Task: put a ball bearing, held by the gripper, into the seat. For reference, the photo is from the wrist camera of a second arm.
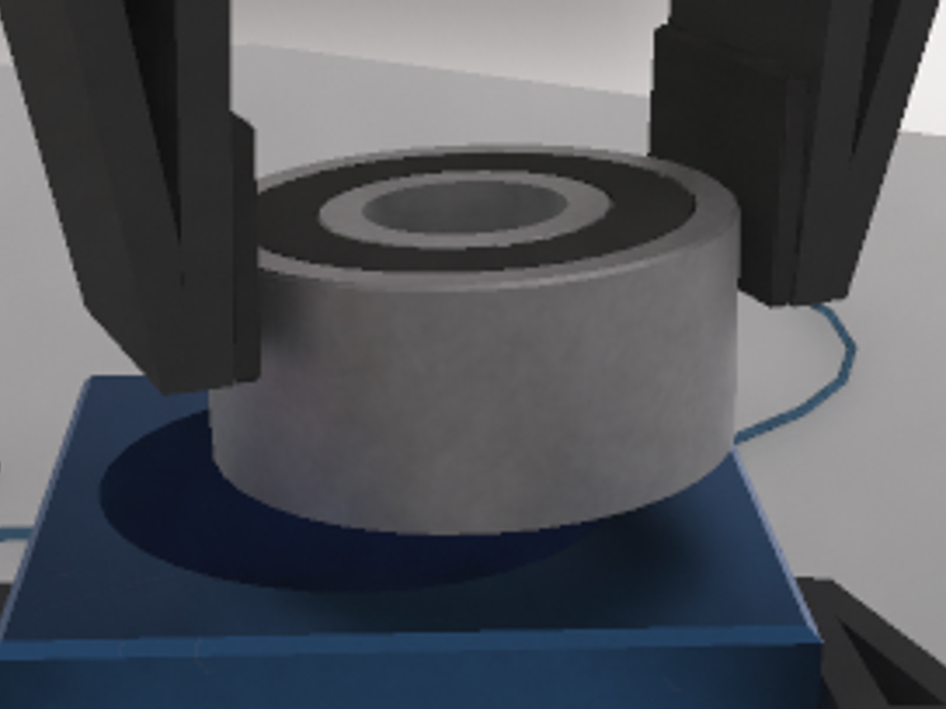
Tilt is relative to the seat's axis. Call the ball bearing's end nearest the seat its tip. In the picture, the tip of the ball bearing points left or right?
right

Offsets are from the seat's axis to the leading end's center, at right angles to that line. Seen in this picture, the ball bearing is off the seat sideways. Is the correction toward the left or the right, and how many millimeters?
Toward the left, 7.7 mm
